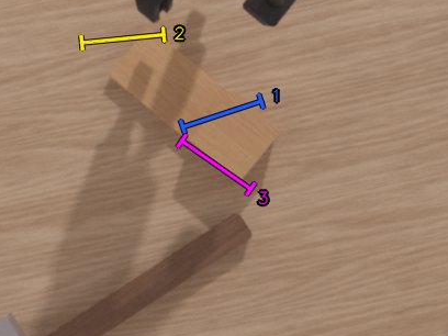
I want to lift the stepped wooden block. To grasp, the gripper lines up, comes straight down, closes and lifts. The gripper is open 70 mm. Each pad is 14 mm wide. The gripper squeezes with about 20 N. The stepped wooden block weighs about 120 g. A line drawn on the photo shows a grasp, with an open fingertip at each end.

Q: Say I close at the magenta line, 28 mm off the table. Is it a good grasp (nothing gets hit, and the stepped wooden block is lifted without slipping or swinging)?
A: Yes.
